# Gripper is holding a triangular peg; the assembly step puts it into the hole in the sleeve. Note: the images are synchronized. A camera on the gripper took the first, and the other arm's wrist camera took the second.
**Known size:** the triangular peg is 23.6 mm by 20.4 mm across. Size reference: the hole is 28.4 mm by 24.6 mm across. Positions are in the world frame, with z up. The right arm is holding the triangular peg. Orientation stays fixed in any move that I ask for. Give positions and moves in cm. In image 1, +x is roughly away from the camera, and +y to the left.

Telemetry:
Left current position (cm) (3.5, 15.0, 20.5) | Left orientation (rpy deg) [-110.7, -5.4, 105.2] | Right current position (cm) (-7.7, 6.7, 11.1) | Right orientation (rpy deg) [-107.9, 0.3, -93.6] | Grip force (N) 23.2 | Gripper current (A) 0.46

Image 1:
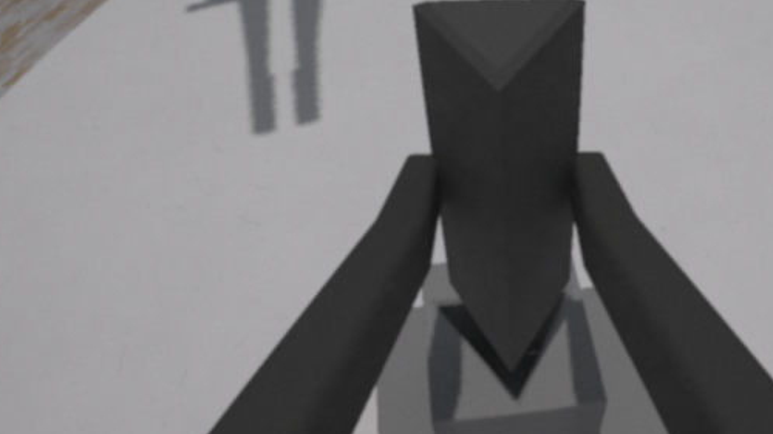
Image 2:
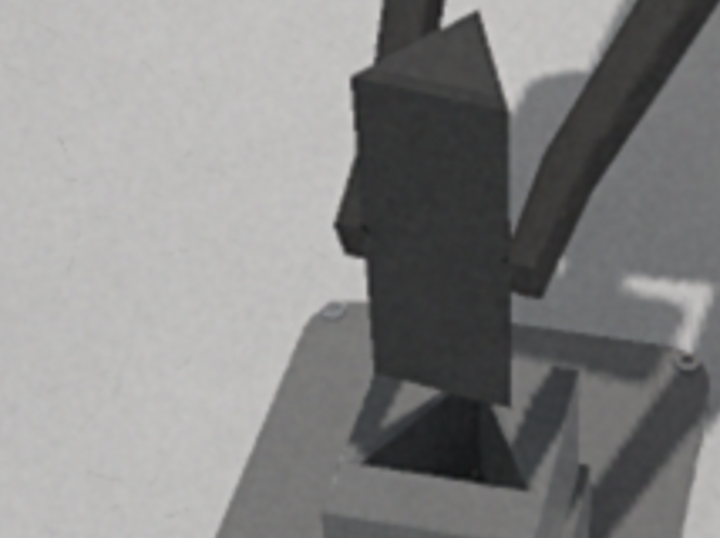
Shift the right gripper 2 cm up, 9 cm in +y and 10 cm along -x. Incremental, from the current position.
(-10.0, 9.0, 2.0)

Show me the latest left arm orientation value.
[-110.7, -5.4, 105.2]
